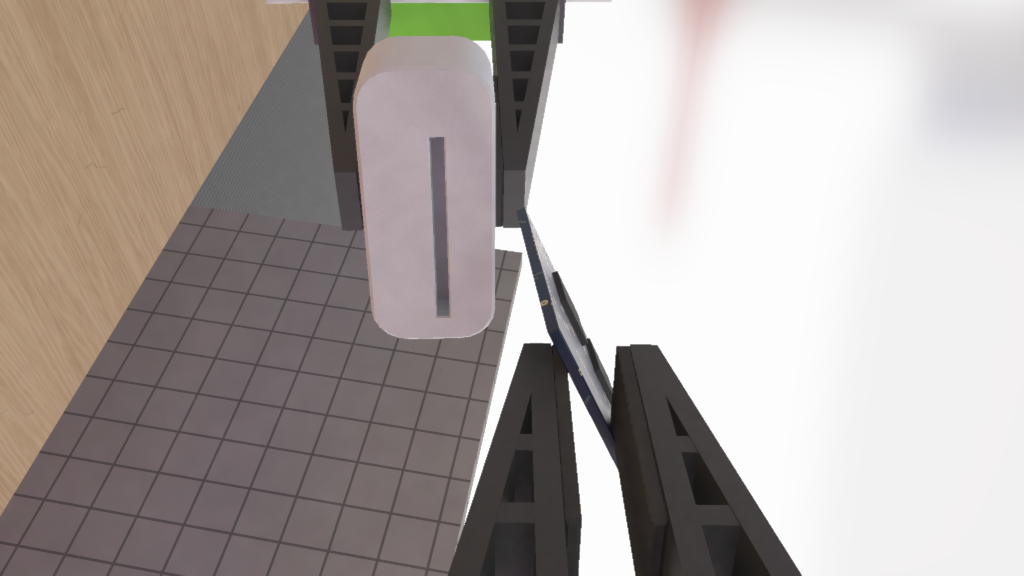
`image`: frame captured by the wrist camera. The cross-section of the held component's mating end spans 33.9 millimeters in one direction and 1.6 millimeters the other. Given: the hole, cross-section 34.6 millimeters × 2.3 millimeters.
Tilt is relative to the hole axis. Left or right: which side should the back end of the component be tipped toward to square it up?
Left

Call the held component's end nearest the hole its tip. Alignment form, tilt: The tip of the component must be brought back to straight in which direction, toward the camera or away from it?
The tip must be brought back 3° toward the camera.

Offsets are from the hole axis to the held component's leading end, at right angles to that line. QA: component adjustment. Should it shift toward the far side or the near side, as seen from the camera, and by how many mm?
Near side, 10 mm

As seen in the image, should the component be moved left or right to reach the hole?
Left

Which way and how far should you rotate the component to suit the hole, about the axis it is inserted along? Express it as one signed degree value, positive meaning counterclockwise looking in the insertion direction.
-24°

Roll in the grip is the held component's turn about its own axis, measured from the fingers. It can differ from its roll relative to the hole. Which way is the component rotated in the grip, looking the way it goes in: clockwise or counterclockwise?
counterclockwise

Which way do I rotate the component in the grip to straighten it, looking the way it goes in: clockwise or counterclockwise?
clockwise

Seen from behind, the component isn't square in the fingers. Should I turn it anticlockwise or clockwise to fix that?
clockwise
